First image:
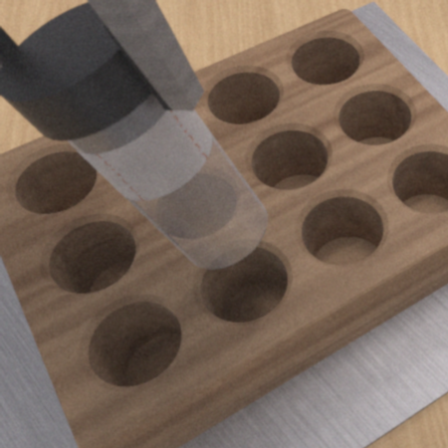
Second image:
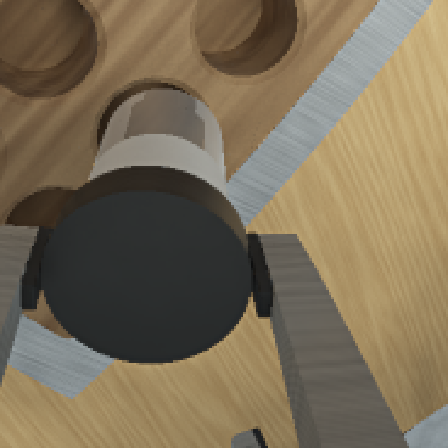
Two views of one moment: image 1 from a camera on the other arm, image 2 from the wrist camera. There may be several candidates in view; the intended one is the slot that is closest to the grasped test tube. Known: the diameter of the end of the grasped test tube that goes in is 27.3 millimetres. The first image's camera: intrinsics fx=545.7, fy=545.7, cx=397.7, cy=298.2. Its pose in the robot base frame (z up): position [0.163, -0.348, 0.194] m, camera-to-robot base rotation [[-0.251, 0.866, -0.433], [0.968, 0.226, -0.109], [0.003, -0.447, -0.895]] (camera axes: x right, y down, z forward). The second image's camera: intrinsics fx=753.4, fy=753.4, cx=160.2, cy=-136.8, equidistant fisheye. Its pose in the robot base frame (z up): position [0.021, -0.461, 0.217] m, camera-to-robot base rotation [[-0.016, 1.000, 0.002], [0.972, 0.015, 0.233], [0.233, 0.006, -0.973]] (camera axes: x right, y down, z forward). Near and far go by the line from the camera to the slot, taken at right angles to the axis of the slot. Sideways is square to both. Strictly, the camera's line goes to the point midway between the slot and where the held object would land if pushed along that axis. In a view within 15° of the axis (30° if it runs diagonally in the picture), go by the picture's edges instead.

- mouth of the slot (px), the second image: (153, 136)
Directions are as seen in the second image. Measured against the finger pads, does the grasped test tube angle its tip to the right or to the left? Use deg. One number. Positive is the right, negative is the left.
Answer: 3
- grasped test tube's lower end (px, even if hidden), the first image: (228, 233)
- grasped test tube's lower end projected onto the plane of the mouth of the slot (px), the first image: (243, 264)
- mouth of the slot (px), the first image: (243, 280)
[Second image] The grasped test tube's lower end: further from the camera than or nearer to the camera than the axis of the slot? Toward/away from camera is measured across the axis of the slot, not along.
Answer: nearer
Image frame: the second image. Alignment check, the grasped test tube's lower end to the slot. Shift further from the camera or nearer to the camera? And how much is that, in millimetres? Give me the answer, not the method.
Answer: 5.9 mm further
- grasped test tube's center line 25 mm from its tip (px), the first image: (179, 177)
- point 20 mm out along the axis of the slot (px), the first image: (226, 248)
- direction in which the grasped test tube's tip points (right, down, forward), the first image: [0.26, 0.50, 0.82]
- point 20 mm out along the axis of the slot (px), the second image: (172, 165)
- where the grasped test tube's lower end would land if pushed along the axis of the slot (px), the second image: (146, 116)
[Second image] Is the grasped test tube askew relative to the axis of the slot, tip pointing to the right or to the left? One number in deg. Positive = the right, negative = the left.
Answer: 13
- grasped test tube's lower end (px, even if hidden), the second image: (163, 142)
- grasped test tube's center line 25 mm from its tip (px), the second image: (158, 184)
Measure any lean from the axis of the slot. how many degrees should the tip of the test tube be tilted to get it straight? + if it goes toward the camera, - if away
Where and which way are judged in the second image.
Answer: +9°
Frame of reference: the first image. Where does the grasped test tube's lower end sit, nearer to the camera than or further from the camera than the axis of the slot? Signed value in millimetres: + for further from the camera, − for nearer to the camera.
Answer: 5.5
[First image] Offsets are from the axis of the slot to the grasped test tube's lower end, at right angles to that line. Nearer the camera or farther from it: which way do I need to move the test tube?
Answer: Nearer the camera.
